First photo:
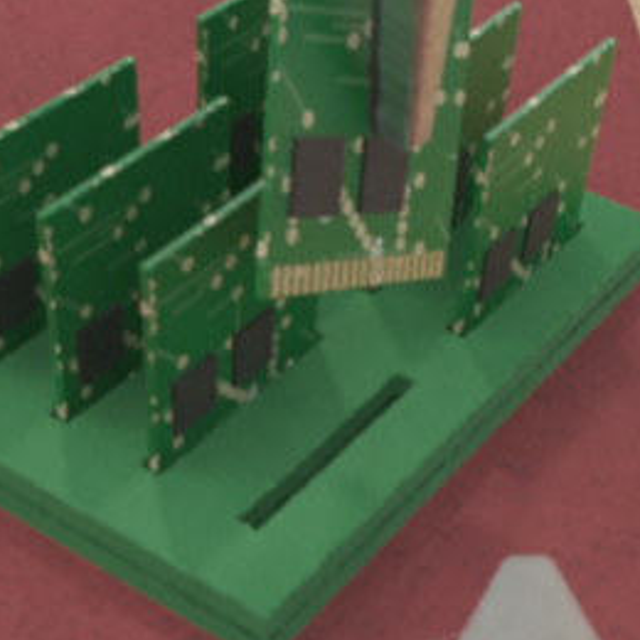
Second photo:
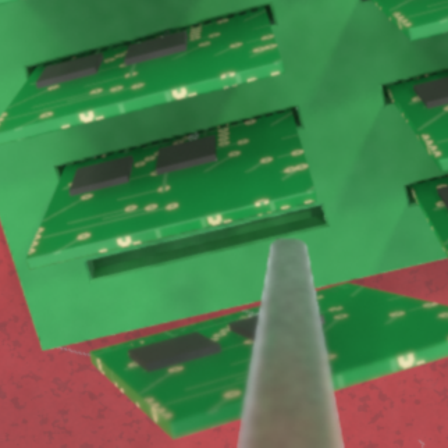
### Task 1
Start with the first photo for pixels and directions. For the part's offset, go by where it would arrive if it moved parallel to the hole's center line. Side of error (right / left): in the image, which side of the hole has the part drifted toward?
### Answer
Right
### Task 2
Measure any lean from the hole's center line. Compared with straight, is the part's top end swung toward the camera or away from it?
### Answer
The top end is swung away from the camera.
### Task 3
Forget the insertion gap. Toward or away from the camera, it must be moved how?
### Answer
Toward the camera
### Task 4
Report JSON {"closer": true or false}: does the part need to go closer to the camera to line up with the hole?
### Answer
{"closer": true}
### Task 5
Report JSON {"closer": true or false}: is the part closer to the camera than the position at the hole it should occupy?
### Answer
{"closer": false}
